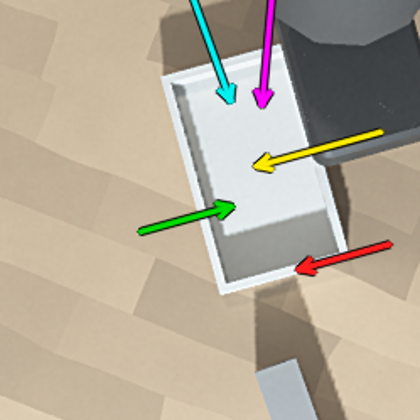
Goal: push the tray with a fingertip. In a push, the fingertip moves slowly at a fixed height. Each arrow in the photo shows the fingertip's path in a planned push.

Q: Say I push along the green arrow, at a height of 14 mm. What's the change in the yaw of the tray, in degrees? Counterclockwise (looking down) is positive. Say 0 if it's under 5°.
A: 8
